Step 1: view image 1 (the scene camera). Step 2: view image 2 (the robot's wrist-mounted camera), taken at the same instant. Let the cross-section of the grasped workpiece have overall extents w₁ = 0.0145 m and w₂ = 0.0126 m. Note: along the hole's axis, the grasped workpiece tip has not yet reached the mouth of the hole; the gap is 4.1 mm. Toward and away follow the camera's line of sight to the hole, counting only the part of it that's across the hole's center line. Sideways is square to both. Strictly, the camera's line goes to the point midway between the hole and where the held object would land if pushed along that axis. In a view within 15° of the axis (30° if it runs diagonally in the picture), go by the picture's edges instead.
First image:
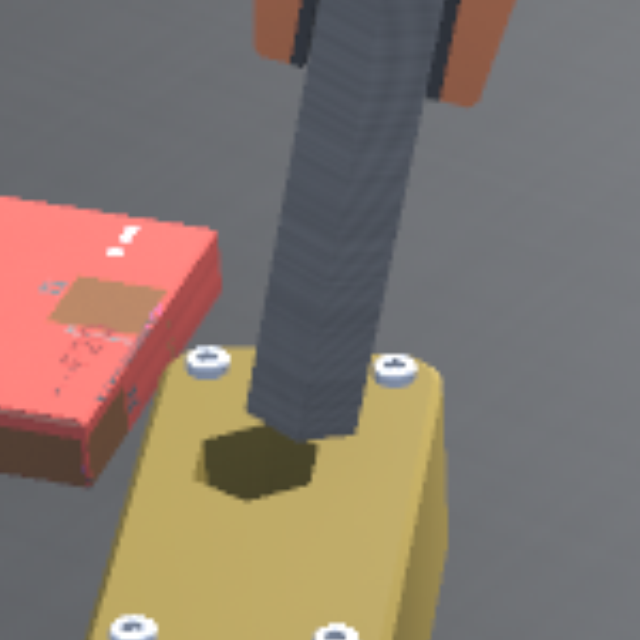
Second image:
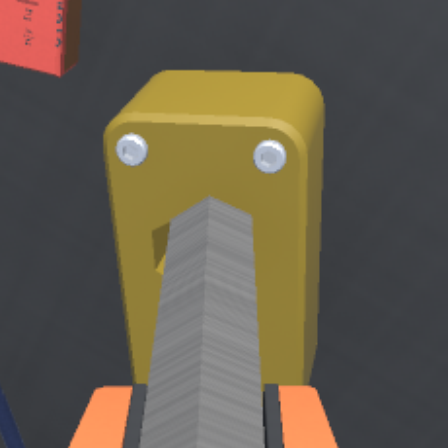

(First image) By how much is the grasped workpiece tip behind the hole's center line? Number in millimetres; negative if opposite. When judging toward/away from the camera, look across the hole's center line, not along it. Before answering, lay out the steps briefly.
The first image: tip at (303, 405), hole at (256, 462)
The second image: tip at (212, 238), hole at (191, 254)
Let g be the gap along the axis, d the offset away from the first image's camera, and s the offset to the right in the first image
s ≈ 5.8 mm
In the first image it looks 5.9 mm out along the axis: 0.82 g + 0.57 d = 5.9
In the second image it looks -3.7 mm out along the axis: 0.55 g - 0.67 d - 0.51 s = -3.7
Solving: g = 4.1 mm, d = 4.5 mm
Answer: 4.5
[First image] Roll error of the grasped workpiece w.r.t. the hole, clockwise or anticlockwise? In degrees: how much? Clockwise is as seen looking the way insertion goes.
2 deg anticlockwise
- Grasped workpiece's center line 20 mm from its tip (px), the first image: (333, 253)
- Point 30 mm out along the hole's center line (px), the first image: (237, 228)
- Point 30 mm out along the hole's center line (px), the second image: (136, 361)
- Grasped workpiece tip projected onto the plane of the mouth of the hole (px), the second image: (218, 226)
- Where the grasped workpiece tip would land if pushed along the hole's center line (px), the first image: (305, 435)
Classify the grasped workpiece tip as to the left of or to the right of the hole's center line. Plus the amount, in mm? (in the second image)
1.9 mm right
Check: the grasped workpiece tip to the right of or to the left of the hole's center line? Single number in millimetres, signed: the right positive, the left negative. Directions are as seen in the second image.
1.9
